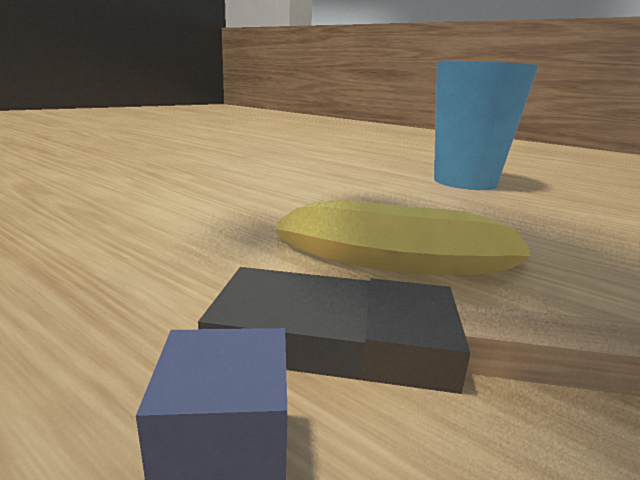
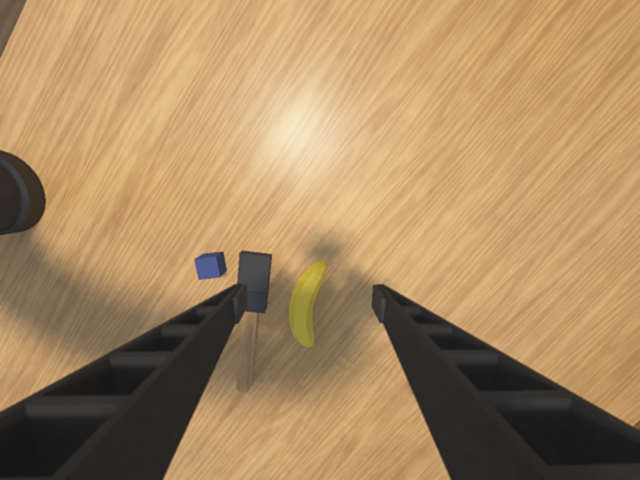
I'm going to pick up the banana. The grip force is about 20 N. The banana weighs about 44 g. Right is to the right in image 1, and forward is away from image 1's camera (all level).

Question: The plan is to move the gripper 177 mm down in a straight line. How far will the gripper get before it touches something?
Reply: About 173 mm
